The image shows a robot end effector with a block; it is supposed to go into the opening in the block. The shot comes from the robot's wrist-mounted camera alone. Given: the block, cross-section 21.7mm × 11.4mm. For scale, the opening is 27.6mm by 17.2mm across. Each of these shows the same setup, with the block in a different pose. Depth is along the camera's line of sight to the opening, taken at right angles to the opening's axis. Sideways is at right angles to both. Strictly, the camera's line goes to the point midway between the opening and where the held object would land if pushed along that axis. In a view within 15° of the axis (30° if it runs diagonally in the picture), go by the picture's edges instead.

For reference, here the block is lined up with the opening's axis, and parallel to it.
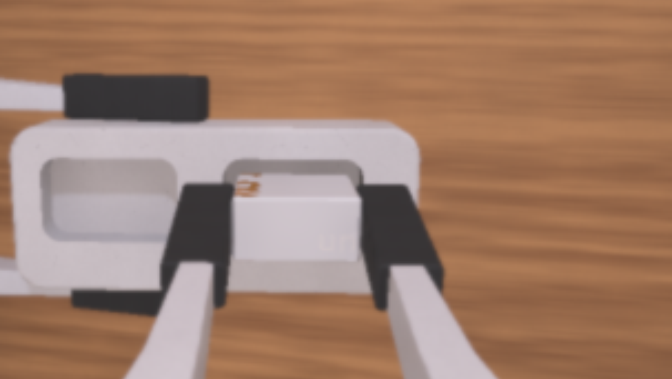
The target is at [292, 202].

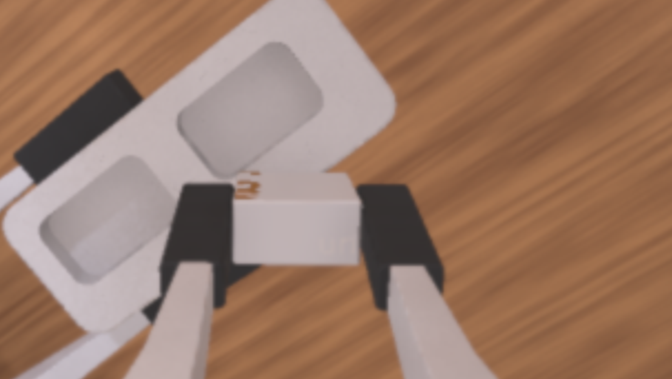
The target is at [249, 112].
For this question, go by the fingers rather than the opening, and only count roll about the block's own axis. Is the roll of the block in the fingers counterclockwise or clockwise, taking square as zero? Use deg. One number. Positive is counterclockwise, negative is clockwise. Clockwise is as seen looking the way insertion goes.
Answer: 0
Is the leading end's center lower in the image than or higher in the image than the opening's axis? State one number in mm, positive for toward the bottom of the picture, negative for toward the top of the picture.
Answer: 17
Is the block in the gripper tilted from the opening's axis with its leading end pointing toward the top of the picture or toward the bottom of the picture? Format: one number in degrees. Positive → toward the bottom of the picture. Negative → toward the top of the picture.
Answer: -2
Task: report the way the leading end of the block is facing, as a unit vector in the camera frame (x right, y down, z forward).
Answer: [0.04, -0.22, 0.97]

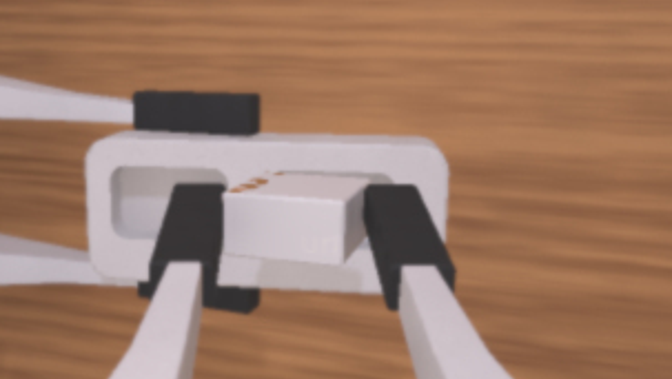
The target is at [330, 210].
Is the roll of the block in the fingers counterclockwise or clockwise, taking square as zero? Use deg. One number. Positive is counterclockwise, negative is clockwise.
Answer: 0
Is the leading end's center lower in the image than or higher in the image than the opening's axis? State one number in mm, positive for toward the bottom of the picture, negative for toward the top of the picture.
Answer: -5
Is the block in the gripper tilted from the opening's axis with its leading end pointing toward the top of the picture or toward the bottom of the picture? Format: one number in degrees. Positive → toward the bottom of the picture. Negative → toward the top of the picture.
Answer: 0
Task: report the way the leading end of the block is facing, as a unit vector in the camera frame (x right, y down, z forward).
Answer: [0.36, -0.17, 0.92]

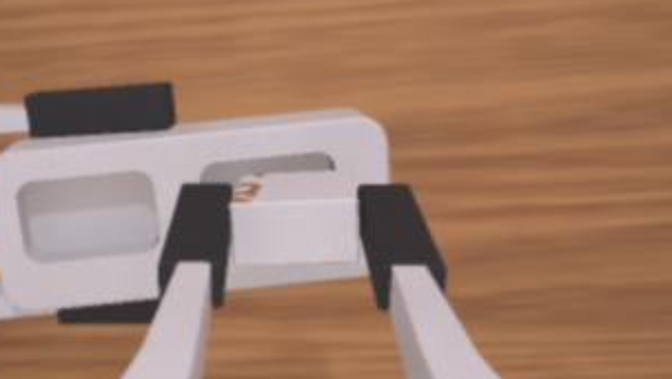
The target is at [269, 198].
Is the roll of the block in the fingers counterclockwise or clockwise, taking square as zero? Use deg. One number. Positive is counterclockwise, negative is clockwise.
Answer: 4
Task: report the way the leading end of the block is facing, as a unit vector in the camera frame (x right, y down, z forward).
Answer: [0.11, -0.22, 0.97]

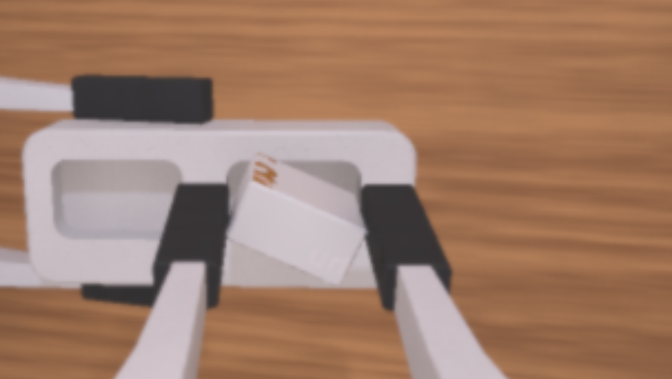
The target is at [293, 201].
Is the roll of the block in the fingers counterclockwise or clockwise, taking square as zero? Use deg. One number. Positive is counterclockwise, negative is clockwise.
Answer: -24
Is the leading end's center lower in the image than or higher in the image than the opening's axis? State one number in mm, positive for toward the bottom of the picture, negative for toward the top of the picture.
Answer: -2
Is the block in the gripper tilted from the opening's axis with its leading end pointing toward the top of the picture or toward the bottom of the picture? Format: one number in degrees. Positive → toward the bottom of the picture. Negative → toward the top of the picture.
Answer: -2
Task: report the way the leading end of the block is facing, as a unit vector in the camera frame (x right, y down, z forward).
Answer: [0.06, -0.25, 0.97]

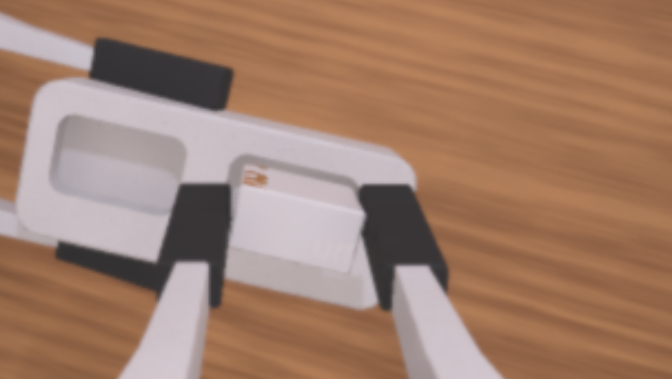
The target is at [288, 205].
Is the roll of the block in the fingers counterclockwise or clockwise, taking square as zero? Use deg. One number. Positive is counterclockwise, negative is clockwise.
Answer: -13
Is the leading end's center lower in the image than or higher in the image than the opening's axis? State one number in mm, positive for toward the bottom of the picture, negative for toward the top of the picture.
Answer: -2
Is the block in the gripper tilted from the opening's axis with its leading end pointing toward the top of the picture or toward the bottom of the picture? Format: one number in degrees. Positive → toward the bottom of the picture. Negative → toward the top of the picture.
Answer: 0
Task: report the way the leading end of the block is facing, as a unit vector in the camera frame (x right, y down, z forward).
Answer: [0.05, -0.18, 0.98]

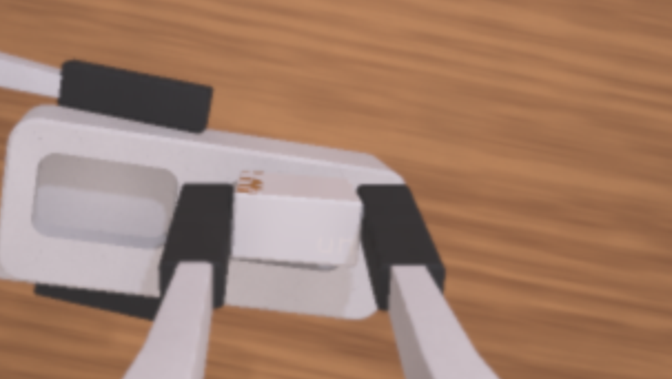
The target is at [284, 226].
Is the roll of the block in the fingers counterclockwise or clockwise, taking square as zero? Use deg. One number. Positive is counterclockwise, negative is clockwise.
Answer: -4
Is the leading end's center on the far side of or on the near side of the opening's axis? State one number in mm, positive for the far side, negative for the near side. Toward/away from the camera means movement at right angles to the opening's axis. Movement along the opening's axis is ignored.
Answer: -5
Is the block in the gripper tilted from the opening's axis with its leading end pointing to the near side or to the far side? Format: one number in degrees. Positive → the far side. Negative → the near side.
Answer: 9
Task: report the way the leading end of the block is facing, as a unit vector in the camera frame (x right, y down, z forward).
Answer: [0.05, -0.18, 0.98]
